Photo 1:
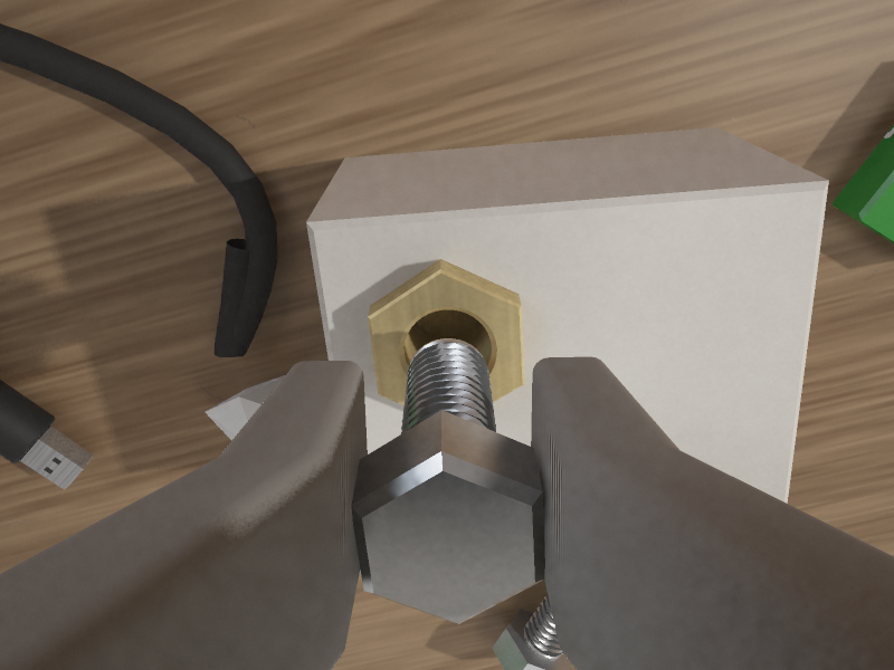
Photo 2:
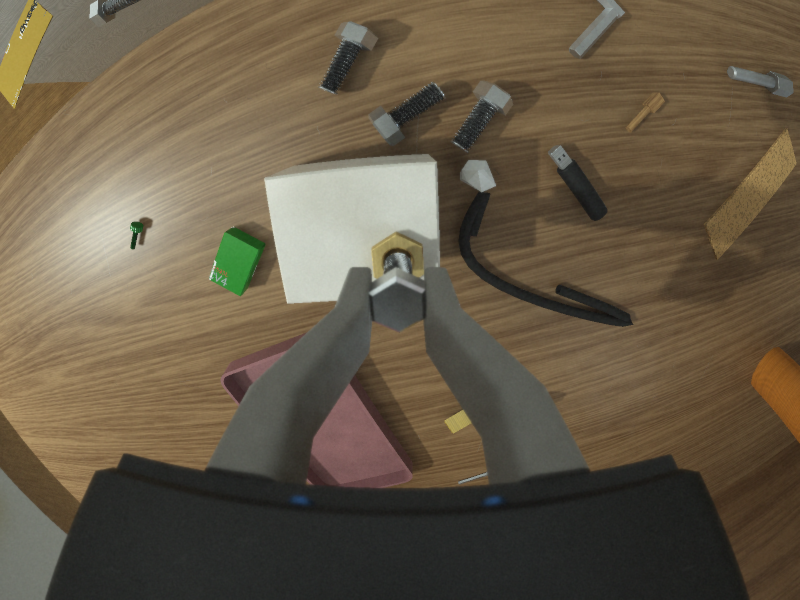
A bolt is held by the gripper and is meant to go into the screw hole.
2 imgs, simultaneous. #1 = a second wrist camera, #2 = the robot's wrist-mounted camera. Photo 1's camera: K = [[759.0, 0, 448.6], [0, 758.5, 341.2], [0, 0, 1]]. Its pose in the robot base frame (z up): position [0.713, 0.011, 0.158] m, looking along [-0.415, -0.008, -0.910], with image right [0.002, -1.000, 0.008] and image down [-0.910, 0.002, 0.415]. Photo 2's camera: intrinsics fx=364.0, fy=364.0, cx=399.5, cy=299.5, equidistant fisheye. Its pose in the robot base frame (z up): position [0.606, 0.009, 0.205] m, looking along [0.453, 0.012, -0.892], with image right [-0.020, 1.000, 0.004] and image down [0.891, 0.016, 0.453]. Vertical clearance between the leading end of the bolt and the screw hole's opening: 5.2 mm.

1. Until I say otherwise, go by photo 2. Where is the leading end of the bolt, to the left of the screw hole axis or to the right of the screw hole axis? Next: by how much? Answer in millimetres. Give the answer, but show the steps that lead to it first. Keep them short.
Tip at (398, 265), screw hole at (397, 262)
Gap along the axis ≈ 5.2 mm
Pushed straight in, it lands at (398, 260)
Its miss has a component of 0.1 px to the right
Scale that way ≈ 2.26 px/mm
Offset = 0.1 / 2.26 = 0.0 mm
Answer: 0.0 mm

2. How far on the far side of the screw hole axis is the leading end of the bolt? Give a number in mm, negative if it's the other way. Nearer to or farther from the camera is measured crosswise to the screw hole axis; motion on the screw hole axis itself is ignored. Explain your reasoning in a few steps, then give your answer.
Photo 2: tip at (398, 265), screw hole at (397, 262)
Photo 1: tip at (447, 373), screw hole at (447, 352)
Let g be the gap along the axis, d the offset away from photo 2's camera, and s the offset to the right in photo 2
s ≈ 0.0 mm
In photo 2 it looks 1.0 mm out along the axis: 0.36 g + 0.93 d = 1.0
In photo 1 it looks 3.1 mm out along the axis: 0.43 g - 0.9 d = 3.1
Solving: g = 5.2 mm, d = -0.9 mm
Answer: -0.9
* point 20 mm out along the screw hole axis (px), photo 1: (449, 420)
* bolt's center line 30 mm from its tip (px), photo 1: (449, 499)
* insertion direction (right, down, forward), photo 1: [-0.01, -0.41, 0.91]
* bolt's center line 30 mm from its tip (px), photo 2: (397, 296)
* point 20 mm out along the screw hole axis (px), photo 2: (397, 281)
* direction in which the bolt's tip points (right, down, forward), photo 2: [0.00, -0.45, 0.89]
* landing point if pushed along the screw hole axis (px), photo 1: (447, 358)
